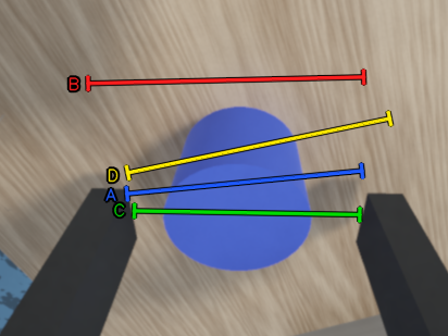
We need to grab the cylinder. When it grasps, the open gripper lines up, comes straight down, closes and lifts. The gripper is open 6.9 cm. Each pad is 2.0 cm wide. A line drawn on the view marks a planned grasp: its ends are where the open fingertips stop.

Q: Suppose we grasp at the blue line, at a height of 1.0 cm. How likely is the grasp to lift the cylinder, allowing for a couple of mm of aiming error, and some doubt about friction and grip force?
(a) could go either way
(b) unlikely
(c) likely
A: c
